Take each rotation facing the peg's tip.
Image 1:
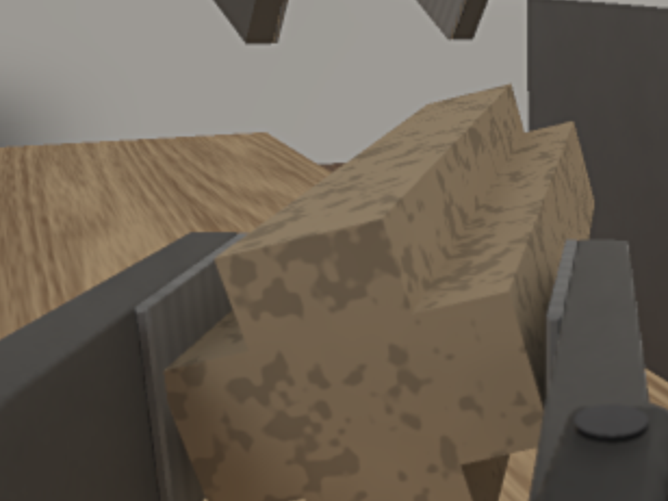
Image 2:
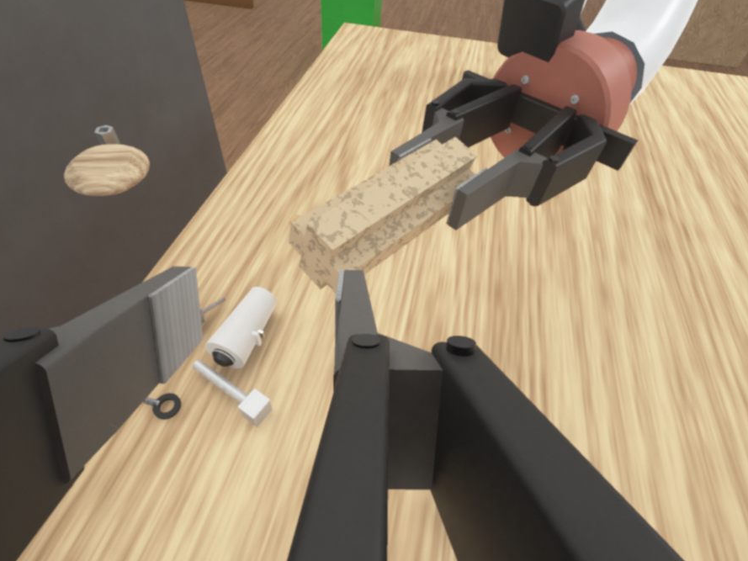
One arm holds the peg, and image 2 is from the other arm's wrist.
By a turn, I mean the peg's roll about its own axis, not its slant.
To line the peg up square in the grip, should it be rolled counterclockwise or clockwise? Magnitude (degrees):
counterclockwise, 14.7°
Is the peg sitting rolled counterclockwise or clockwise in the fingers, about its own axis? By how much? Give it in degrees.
clockwise, 14.7°
